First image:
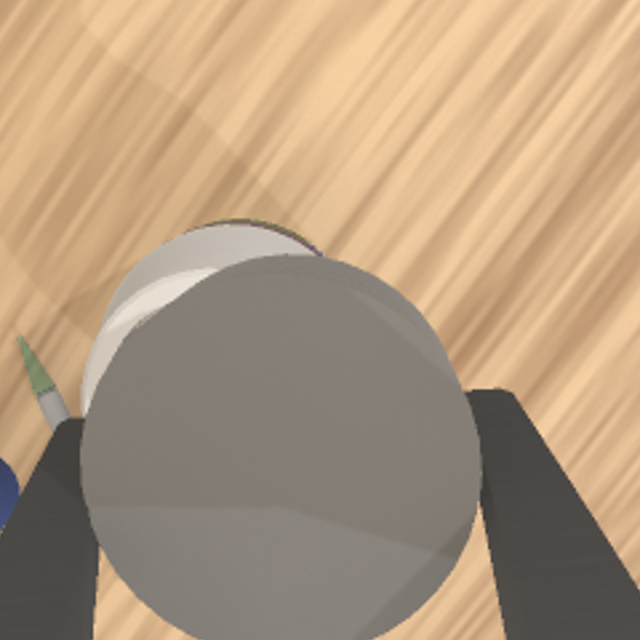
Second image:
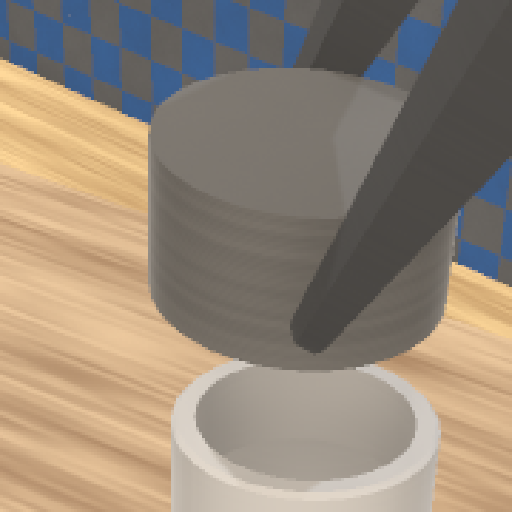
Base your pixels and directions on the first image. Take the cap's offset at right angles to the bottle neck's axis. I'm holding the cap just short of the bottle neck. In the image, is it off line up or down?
up

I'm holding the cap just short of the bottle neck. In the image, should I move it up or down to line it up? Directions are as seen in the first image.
down

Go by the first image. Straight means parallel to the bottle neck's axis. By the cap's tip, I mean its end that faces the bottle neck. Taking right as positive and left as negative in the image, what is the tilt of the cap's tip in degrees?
4°

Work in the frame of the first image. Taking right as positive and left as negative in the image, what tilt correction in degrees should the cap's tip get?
-4°

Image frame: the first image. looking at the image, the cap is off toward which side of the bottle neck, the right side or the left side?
the right side

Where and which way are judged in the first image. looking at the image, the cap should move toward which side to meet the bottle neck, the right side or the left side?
the left side
